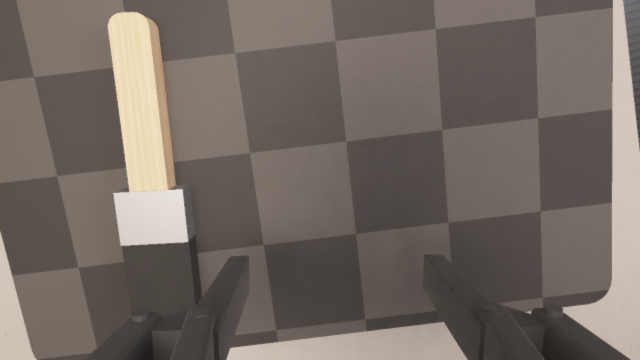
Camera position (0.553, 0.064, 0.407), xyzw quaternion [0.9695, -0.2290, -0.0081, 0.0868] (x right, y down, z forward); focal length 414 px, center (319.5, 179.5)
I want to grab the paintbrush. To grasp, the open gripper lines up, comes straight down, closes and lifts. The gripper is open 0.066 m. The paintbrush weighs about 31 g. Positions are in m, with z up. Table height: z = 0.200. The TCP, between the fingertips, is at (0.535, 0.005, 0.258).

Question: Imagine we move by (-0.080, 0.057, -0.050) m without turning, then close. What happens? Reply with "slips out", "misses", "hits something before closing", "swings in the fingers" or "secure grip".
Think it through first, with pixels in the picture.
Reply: Open fingertips: (61, 205) and (198, 205)
Their height above the table: 0.009 m
Way in: clear.
The fingers overlap it by 0.004 m from their tips.
Width at the pads: 0.032 m
Once gripped, the pads press on it head-on.
Weight: about 31 g
Center of mass: (154, 195), 0.004 m horizontally from the middle of where it's gripped
The pads can hold that.
Answer: secure grip

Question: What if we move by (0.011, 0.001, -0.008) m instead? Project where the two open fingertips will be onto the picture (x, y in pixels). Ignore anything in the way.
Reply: (274, 250) and (440, 249)

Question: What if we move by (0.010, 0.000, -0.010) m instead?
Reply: (275, 252) and (438, 251)
